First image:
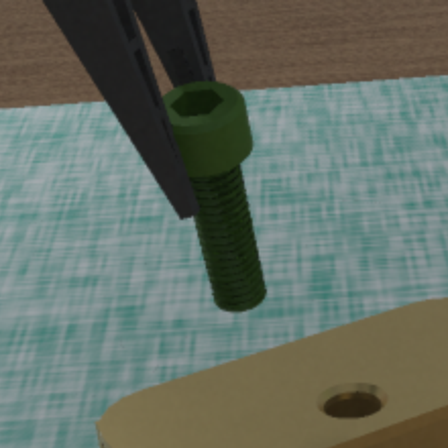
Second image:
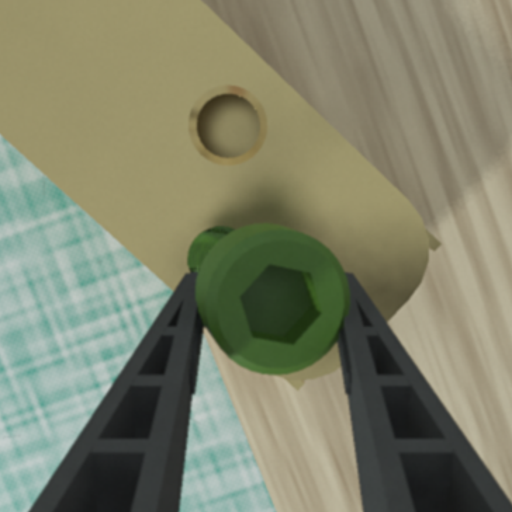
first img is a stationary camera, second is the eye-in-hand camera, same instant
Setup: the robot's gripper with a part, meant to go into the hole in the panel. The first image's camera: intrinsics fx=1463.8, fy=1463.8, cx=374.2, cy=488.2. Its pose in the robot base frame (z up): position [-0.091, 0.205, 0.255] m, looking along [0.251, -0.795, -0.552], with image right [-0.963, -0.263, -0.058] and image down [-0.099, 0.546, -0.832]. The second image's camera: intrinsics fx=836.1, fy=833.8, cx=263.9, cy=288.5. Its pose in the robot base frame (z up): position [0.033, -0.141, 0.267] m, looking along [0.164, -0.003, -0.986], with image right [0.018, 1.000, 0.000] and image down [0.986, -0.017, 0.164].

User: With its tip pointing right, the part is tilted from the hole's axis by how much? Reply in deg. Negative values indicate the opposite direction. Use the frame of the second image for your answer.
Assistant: -12.4
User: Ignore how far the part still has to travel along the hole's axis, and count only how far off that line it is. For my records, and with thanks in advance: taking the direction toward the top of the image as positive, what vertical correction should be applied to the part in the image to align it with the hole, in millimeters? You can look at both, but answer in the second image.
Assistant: +32 mm
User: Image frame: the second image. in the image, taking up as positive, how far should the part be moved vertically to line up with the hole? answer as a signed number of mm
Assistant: +32 mm
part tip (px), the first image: [240, 296]
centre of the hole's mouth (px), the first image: [352, 400]
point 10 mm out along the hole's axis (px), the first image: [349, 370]
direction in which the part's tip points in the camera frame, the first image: [0.11, 0.70, 0.71]
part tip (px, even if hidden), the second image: [219, 258]
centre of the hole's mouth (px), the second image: [227, 125]
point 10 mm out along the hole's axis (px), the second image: [226, 124]
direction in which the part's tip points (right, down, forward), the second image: [-0.21, -0.16, 0.96]
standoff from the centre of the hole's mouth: 31 mm
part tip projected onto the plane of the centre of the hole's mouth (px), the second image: [225, 244]
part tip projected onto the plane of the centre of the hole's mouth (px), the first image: [251, 388]
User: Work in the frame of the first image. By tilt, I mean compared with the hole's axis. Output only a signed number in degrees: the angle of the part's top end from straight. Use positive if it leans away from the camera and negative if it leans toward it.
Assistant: -11.6
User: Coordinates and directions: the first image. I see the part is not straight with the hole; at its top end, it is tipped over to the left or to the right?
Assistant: It is tipped to the left.
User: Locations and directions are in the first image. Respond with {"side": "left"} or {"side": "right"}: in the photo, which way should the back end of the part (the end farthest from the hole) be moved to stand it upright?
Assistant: {"side": "right"}
